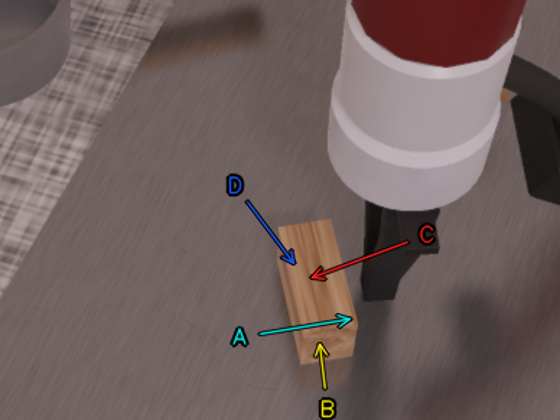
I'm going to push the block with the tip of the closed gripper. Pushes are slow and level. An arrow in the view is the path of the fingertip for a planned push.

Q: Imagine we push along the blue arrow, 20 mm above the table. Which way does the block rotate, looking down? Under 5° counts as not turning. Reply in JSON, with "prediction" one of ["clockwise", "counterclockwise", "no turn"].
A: {"prediction": "no turn"}
